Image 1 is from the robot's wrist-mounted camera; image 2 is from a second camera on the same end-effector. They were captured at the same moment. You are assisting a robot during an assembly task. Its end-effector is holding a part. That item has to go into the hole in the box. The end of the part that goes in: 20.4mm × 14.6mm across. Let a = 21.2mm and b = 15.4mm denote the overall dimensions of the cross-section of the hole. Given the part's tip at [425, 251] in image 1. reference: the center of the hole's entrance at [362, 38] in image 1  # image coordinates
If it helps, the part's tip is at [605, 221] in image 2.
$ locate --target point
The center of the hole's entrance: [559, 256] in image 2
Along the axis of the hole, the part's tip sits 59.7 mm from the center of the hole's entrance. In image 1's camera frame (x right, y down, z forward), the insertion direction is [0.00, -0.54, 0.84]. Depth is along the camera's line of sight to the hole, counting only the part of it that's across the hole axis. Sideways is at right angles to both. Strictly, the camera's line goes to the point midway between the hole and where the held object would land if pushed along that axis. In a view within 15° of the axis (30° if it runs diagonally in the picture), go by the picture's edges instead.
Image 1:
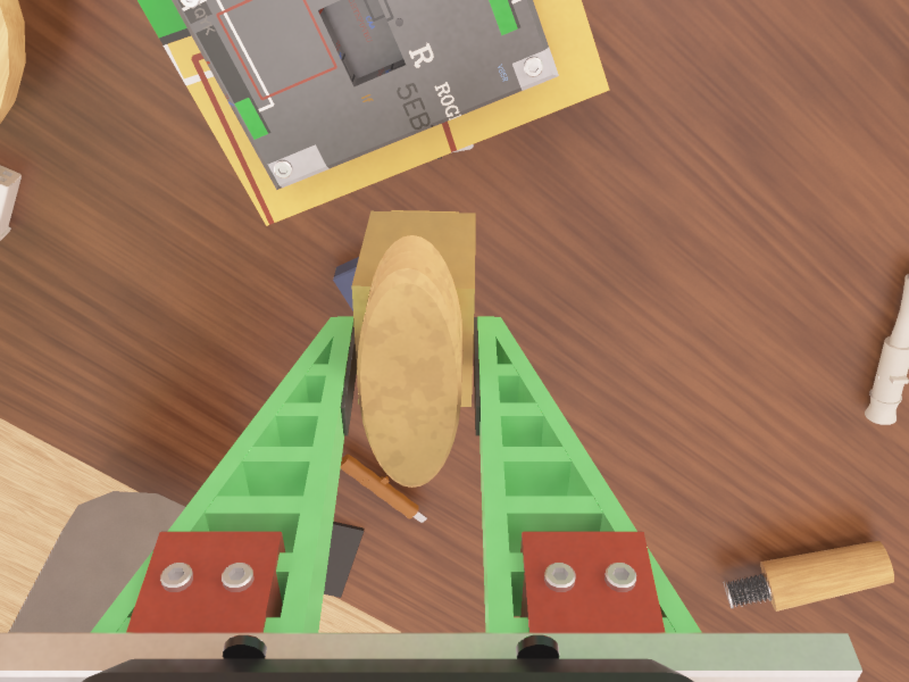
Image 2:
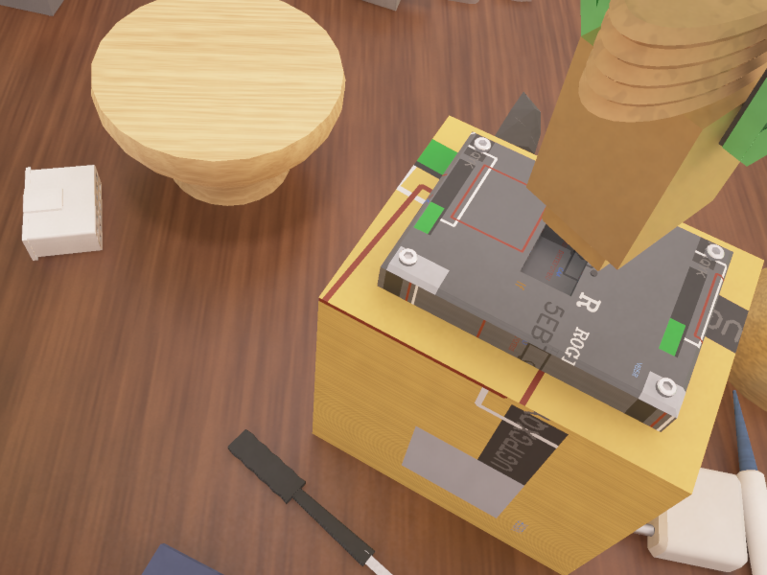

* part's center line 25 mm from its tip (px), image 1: [419, 308]
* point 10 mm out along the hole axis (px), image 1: [359, 47]
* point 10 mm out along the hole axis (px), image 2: [570, 235]
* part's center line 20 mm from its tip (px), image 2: [645, 145]
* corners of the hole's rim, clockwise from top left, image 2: [547, 219], [596, 243], [571, 296], [520, 271]
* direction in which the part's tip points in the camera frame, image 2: [-0.08, 0.54, 0.84]
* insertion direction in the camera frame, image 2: [-0.10, 0.52, 0.85]
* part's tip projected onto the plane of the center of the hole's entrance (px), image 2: [522, 363]
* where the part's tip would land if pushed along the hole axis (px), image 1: [431, 157]
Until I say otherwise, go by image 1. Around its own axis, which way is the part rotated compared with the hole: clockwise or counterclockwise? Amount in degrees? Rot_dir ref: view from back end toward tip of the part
23.0° clockwise
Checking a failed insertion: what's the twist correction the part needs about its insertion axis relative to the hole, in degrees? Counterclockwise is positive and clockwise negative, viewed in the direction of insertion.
23.0°
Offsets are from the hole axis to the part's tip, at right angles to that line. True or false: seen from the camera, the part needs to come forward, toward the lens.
True
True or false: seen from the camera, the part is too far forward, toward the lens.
False
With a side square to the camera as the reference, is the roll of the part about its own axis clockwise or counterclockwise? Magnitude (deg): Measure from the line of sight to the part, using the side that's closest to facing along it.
6.4° counterclockwise
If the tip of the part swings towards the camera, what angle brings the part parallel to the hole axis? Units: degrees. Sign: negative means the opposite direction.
-0.8
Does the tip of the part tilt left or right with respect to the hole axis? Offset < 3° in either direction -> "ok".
ok
